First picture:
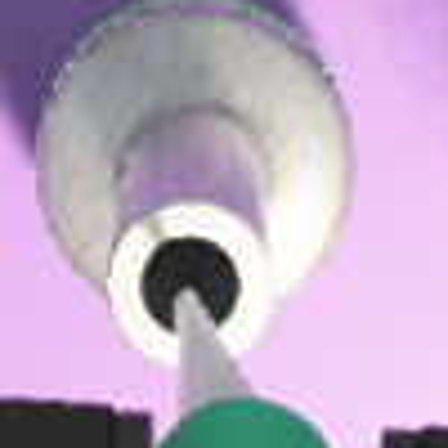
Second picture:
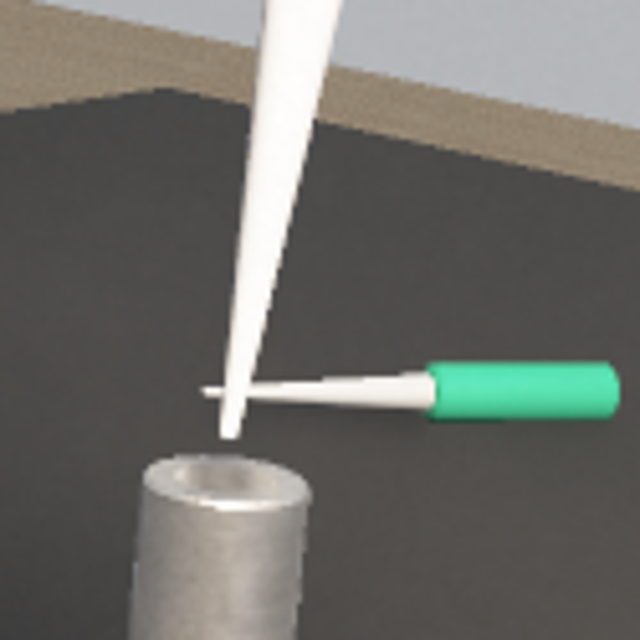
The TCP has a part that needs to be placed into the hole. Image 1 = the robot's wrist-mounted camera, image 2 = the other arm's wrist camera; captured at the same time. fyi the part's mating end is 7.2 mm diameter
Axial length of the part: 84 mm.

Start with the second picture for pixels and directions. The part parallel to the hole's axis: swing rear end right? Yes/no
no
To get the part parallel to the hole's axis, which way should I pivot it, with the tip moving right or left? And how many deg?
right, 4°
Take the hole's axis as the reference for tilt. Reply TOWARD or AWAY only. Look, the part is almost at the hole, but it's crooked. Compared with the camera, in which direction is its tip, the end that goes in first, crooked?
AWAY
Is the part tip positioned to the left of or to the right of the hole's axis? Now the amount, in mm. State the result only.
left, 0.2 mm
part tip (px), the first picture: (187, 299)
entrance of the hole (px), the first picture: (190, 286)
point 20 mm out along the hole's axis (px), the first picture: (187, 351)
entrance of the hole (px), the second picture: (226, 478)
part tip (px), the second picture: (228, 434)
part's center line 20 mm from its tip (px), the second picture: (270, 186)
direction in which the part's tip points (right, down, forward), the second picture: [-0.20, 0.95, 0.25]
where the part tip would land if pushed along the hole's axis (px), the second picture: (223, 478)
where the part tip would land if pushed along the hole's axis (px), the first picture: (187, 288)
